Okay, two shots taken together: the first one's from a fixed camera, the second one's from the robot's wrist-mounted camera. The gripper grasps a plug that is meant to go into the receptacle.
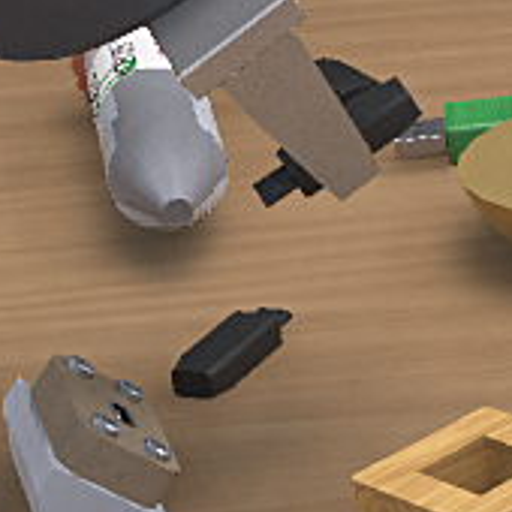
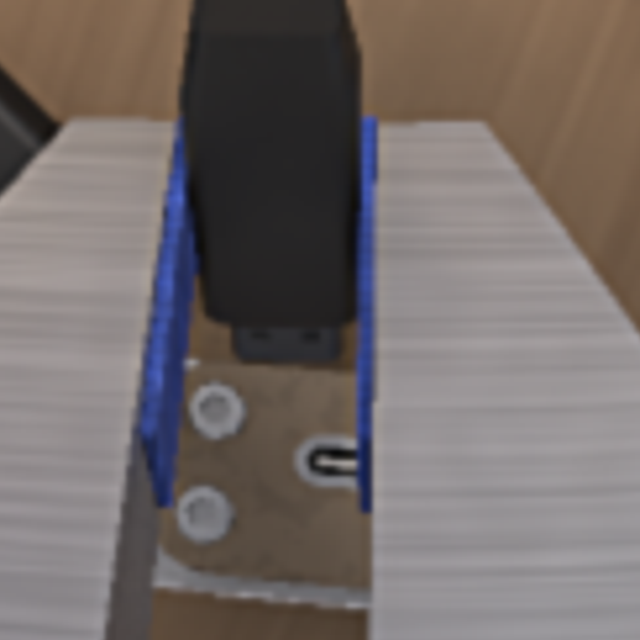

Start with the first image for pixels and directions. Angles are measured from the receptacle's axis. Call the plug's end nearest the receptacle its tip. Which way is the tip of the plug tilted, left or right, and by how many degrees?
Left, 24 degrees
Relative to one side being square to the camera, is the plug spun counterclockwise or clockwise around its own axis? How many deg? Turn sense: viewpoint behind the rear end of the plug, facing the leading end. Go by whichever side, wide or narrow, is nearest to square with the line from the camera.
Unclear from this view: probably between 4° counterclockwise and 36° counterclockwise. I'd look again from closer, or from another side.
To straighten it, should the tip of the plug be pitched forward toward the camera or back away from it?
The tip should be pitched back away from the camera.
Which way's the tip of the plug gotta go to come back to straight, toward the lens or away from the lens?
Away
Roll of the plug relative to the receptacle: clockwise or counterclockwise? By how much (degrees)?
Counterclockwise, 5°
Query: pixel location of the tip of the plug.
[259, 196]
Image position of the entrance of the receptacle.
[121, 414]
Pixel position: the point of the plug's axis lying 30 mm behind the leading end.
[392, 106]
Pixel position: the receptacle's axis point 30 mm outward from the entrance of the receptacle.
[205, 281]
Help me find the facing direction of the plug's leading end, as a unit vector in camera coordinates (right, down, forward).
[-0.82, 0.56, -0.08]
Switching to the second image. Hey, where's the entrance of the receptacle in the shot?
[350, 462]
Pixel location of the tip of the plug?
[287, 350]
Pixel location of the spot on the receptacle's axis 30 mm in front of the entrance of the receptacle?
[324, 406]
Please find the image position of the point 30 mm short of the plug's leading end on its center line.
[269, 50]
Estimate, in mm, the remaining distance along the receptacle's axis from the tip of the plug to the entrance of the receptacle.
48.8 mm
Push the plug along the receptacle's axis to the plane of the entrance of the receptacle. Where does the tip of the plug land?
[339, 457]
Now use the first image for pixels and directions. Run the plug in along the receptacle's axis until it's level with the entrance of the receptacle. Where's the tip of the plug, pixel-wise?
[122, 412]
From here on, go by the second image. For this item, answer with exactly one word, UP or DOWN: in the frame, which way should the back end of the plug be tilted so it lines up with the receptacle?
DOWN
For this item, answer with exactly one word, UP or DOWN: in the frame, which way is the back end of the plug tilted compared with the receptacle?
UP
